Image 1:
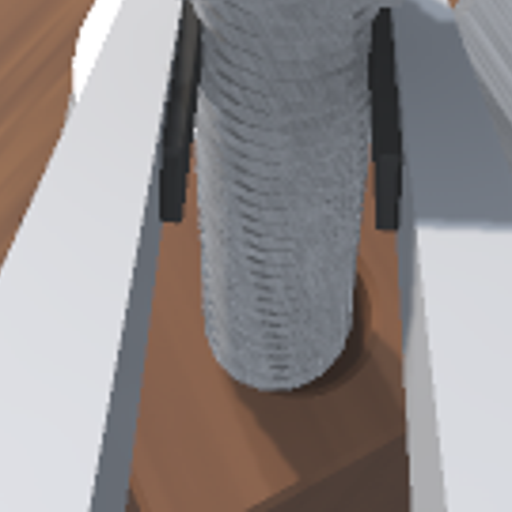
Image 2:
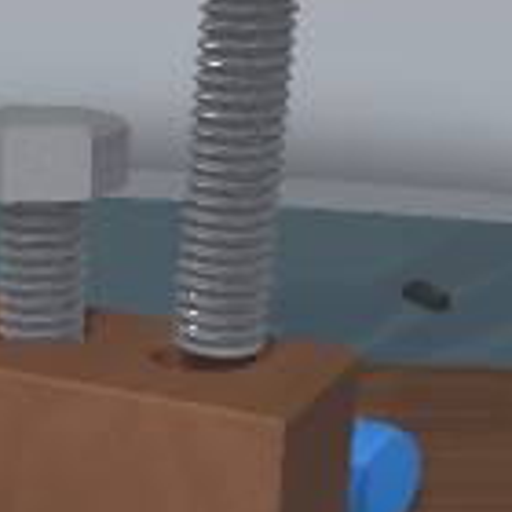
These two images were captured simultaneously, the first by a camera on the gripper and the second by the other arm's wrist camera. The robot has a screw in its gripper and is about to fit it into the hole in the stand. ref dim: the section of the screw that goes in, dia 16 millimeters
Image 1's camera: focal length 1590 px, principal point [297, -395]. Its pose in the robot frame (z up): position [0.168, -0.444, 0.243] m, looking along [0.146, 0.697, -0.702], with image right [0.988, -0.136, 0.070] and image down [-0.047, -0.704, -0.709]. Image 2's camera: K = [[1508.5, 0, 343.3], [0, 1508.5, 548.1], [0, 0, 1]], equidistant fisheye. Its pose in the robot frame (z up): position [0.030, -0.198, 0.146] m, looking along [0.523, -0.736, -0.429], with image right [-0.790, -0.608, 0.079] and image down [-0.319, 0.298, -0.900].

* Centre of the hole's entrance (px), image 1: [296, 308]
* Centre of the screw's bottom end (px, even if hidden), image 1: [276, 316]
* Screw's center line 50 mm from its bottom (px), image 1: [285, 85]
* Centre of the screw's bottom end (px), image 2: [219, 342]
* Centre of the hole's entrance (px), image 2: [201, 353]
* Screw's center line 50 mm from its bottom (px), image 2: [246, 44]
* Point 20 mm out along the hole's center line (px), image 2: [207, 237]
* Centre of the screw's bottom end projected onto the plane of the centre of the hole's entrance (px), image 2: [218, 355]
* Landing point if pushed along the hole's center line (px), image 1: [275, 324]
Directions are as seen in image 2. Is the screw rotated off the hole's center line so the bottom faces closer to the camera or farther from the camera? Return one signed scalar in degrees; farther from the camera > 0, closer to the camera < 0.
2.0
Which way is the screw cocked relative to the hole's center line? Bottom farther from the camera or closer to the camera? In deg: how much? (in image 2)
Farther, 2.0°
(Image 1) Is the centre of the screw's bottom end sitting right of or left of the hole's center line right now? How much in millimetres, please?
Left, 2.0 mm
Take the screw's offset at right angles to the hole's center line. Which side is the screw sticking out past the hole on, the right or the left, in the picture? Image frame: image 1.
left
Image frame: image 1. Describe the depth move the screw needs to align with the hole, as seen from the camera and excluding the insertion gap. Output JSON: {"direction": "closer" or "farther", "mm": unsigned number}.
{"direction": "farther", "mm": 2.2}
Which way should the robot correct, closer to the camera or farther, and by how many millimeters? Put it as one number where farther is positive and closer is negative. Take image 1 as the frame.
+2.2 mm
